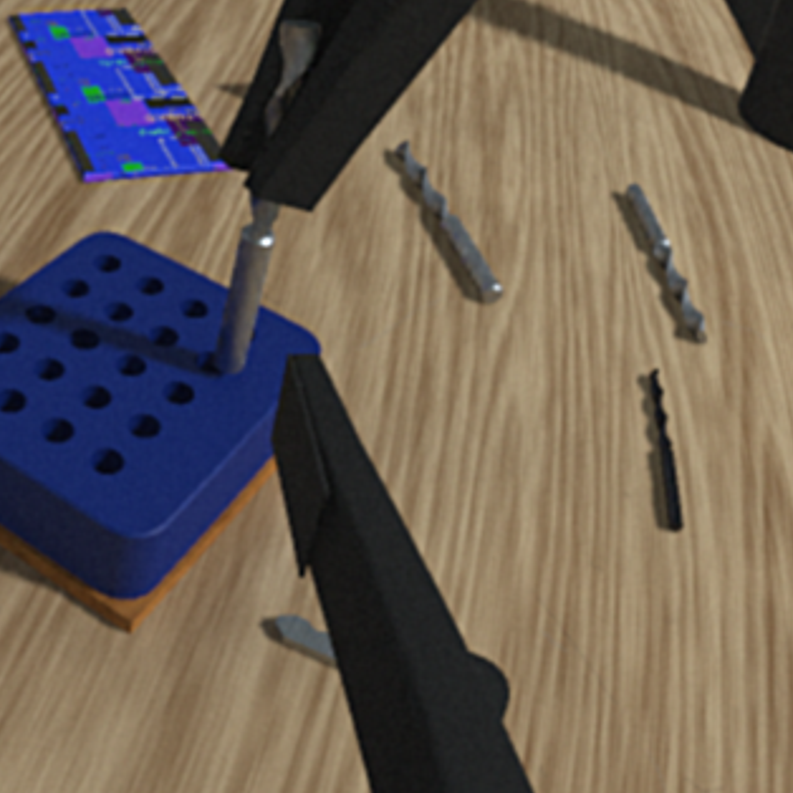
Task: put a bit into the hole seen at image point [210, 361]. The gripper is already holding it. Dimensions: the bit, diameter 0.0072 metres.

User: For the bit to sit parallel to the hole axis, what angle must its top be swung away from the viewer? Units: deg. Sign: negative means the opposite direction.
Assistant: 1
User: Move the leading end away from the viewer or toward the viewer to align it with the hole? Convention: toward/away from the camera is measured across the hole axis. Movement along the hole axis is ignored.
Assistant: away
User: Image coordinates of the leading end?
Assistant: (227, 364)
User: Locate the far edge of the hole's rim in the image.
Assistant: (212, 351)
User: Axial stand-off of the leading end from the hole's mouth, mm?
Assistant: 2.4 mm
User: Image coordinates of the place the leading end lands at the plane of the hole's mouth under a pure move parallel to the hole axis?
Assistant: (226, 372)
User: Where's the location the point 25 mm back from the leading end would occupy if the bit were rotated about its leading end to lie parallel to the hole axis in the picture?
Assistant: (245, 278)
